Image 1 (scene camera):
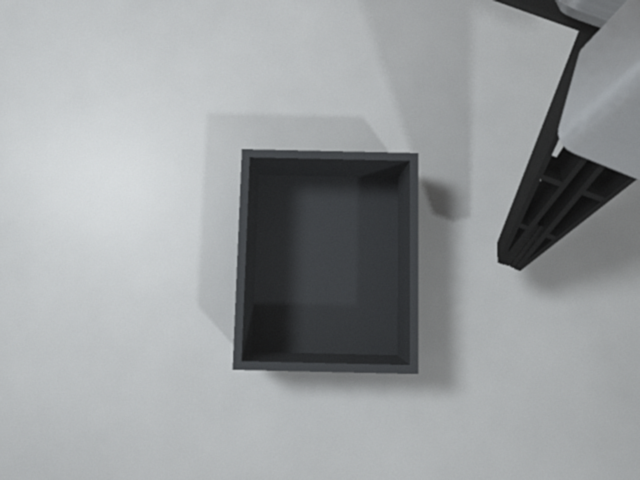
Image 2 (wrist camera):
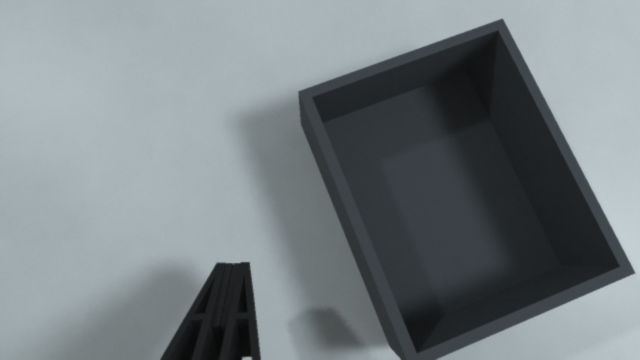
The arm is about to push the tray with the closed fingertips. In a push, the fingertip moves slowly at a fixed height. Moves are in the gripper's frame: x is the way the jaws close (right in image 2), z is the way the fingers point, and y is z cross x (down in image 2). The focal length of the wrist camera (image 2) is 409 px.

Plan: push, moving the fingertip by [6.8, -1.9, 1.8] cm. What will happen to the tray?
It slides along with almost no turn.

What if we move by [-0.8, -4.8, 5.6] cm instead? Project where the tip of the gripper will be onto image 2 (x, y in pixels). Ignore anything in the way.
[221, 95]
